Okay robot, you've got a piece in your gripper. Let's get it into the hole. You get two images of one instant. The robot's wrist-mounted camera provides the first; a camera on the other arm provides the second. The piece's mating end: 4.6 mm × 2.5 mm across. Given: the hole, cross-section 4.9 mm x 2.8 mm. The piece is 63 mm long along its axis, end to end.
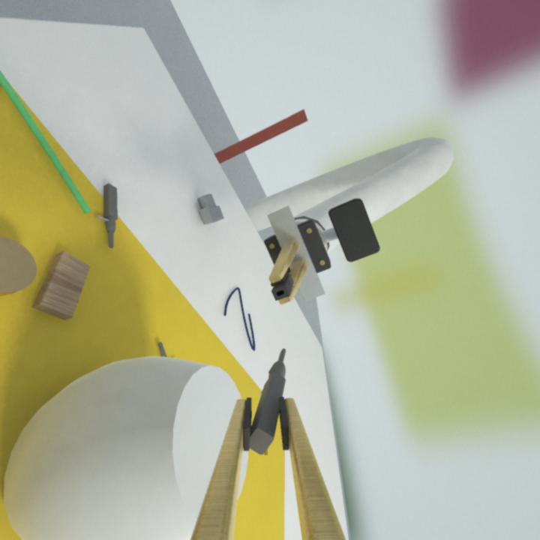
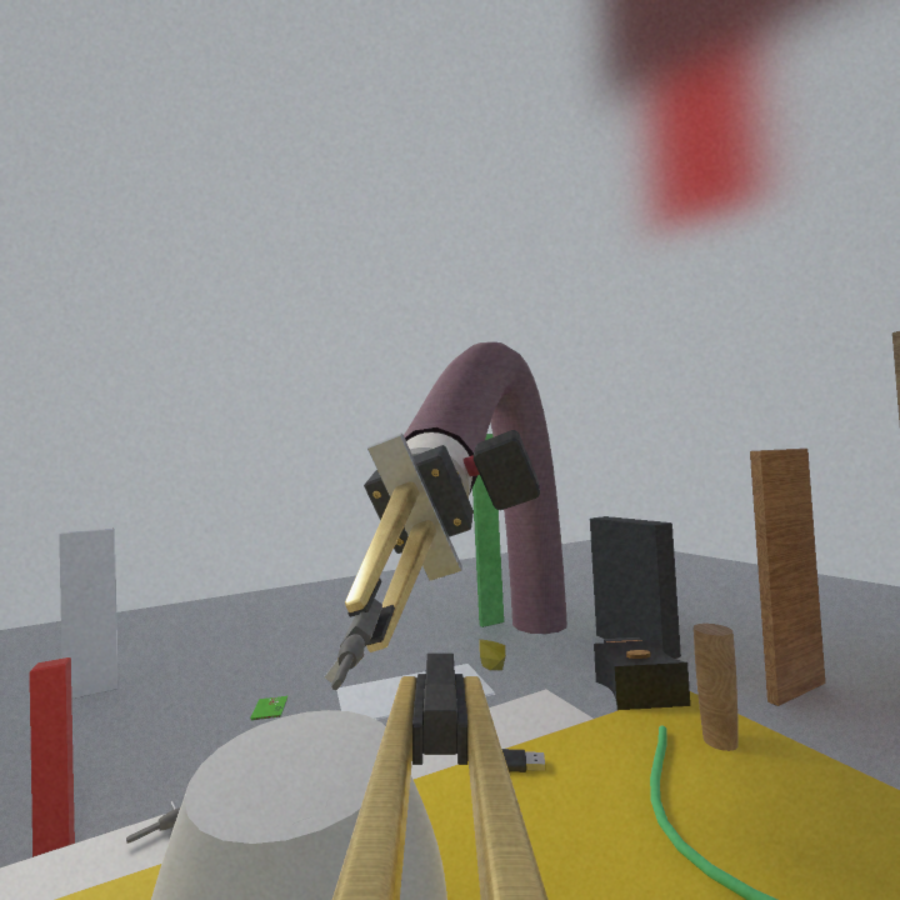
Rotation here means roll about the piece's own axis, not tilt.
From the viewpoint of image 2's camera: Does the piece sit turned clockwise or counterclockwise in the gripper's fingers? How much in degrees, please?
30° counterclockwise
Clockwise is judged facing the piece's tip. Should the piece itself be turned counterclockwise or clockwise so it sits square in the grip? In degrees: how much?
30° clockwise
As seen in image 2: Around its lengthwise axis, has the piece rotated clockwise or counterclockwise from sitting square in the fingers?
Counterclockwise
